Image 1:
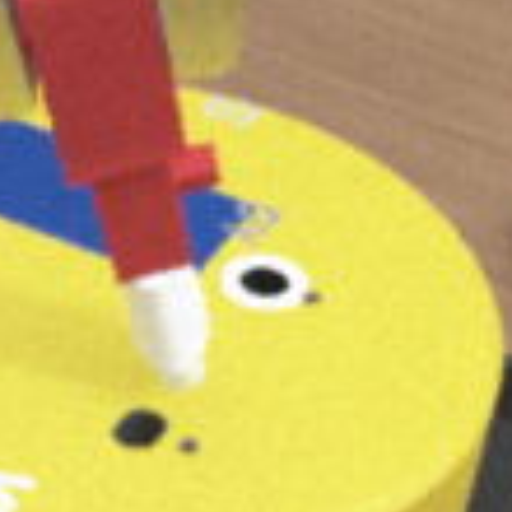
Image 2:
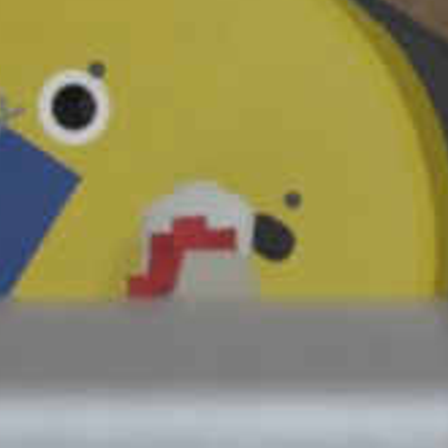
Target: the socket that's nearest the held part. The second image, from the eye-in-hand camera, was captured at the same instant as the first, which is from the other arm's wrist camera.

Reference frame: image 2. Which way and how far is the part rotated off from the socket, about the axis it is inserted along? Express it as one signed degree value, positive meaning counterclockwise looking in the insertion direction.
+35°
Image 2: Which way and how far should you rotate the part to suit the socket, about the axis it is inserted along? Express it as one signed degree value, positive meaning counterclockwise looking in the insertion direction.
-35°
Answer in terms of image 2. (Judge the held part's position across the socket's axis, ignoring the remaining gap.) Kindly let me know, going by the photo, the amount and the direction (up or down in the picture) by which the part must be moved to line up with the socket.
Down, 5 mm
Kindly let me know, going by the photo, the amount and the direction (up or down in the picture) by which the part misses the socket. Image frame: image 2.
Up, 5 mm
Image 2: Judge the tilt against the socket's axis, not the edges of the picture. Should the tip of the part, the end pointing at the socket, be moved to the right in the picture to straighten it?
Yes
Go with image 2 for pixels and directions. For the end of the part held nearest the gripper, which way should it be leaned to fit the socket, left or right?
left
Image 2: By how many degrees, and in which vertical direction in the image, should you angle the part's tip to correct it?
17° down
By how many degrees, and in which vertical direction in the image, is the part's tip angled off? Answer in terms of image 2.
17° up
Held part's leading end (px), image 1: (180,367)
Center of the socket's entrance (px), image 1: (140,428)
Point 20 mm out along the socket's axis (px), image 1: (163,250)
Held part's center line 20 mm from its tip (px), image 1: (146,229)
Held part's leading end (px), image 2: (197,197)
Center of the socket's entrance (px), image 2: (268,237)
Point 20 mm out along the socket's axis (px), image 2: (229,254)
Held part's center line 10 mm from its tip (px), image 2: (197,229)
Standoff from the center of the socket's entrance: 0.001 m
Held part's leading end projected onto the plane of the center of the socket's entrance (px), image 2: (200,196)
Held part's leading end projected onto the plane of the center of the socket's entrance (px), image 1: (179,376)
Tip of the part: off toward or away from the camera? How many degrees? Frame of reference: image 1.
Away, 16°
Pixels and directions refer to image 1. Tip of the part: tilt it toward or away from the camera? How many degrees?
Toward, 16°
